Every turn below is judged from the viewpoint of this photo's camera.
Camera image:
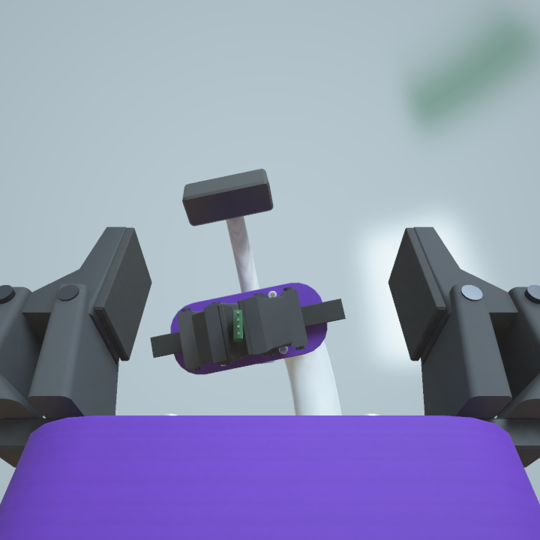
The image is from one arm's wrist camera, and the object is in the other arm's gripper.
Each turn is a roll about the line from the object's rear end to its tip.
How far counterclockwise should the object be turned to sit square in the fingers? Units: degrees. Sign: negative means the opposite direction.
9

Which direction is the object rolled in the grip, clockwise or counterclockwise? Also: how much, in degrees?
9° clockwise
